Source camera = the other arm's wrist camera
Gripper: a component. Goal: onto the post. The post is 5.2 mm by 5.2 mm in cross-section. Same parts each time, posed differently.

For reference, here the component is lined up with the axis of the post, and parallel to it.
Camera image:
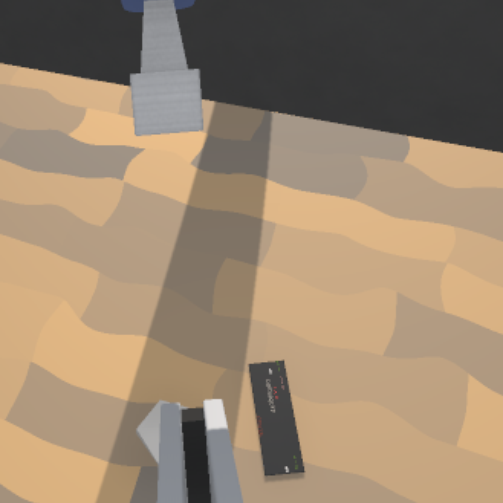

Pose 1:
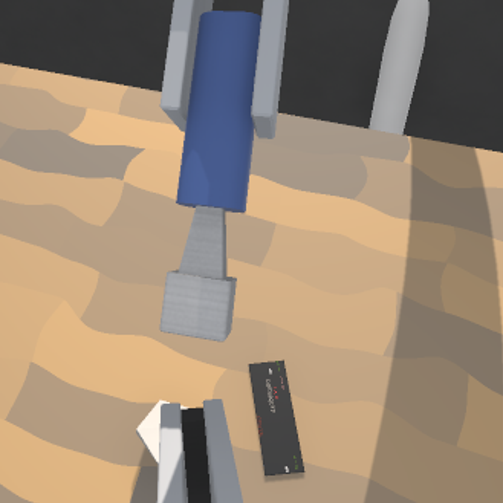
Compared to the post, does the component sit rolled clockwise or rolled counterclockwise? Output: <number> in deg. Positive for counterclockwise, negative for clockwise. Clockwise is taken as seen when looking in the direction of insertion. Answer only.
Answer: -13
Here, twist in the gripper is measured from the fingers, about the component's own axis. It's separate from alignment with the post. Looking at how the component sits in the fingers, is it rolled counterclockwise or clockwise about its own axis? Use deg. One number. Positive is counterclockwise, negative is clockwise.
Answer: 0
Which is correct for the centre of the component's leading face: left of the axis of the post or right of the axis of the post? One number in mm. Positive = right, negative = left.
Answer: 2
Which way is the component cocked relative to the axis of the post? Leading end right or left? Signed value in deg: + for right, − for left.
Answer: -12
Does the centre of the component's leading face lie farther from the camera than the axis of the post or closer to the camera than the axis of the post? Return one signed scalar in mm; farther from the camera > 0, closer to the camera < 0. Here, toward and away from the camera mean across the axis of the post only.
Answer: -1
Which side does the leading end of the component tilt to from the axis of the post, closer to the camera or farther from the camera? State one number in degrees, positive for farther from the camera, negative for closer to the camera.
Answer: -12
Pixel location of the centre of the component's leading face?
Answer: (196, 331)

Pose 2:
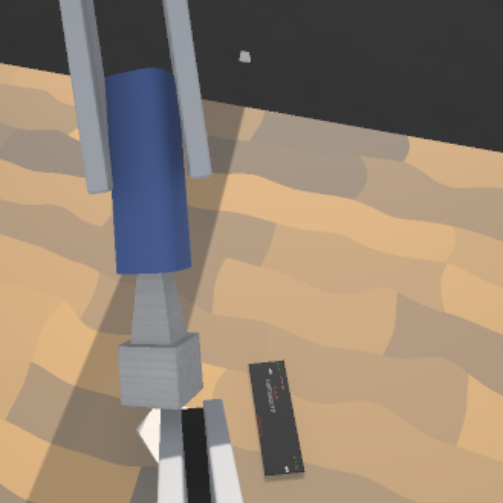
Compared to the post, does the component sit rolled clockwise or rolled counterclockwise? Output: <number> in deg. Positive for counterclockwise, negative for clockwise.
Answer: -25
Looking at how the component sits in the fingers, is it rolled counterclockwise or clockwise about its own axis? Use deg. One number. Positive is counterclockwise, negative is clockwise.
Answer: -24
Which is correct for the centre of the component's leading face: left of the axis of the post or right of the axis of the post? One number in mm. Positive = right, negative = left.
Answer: -6
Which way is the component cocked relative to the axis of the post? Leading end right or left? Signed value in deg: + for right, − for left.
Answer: -1
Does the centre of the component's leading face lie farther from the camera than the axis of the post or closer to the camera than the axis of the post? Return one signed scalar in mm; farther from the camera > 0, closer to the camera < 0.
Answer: -2
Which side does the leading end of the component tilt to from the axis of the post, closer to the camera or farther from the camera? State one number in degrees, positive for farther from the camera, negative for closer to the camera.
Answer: -10
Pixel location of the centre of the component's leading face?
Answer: (163, 396)

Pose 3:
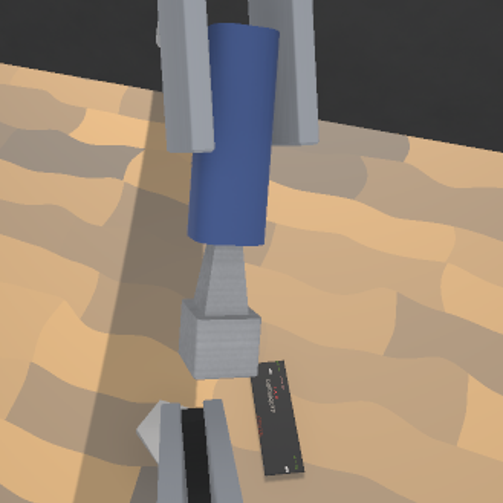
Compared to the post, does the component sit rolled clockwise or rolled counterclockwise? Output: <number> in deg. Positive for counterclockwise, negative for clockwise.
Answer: 13
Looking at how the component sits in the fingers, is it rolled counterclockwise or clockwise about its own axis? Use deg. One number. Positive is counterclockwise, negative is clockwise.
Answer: 0
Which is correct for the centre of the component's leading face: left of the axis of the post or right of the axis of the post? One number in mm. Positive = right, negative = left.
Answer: 6
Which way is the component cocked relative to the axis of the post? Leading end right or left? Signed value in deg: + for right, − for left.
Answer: -8
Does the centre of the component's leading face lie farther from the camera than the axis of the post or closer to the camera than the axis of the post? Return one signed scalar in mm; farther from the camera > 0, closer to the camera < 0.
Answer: -3
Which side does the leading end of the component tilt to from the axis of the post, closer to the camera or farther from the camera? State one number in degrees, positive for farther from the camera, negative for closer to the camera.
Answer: -2
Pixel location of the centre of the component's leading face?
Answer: (216, 364)

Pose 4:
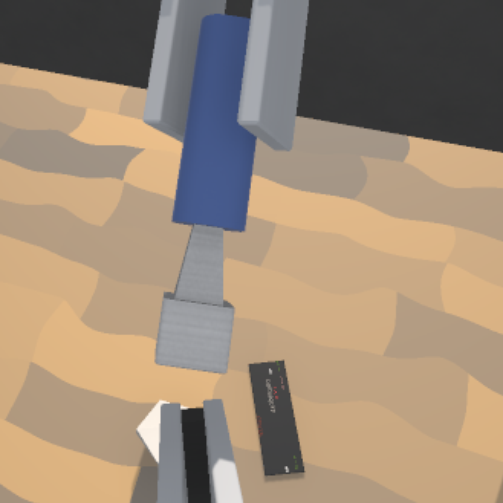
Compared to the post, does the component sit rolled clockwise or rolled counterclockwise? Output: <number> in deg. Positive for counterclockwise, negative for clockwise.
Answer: 0
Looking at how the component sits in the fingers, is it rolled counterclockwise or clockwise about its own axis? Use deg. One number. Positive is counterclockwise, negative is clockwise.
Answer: 30
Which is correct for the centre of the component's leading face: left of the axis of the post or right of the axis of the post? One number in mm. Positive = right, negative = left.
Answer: 0
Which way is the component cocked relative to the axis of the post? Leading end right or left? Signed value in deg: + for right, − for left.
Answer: -13
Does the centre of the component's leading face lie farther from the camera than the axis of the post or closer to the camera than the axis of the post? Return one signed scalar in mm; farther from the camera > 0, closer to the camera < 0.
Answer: -10
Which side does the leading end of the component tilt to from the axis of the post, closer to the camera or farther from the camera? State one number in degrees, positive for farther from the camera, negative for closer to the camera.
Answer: -13
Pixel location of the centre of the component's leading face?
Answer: (189, 361)
